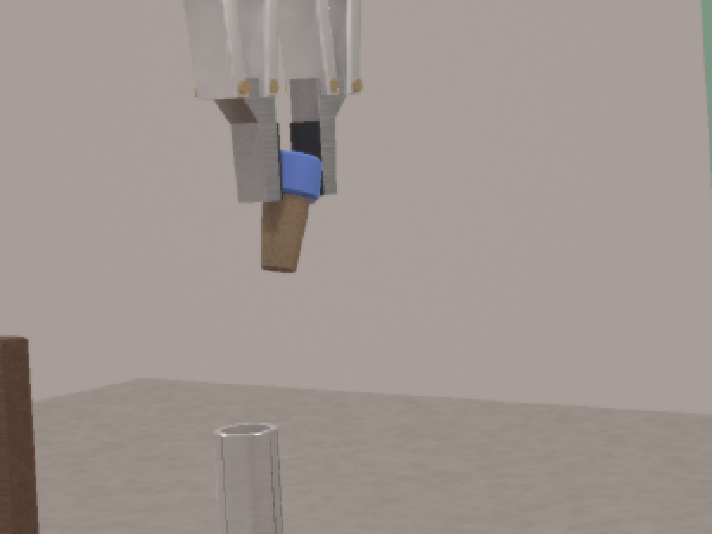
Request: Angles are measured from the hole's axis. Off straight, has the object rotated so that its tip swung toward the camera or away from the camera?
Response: Toward the camera

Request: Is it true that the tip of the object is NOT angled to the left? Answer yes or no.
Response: no

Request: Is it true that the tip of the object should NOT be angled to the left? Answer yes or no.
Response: yes

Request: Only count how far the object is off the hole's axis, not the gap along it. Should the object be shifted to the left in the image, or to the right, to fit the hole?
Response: It should be shifted to the left.

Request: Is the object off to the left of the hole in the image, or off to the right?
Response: It's off to the right.
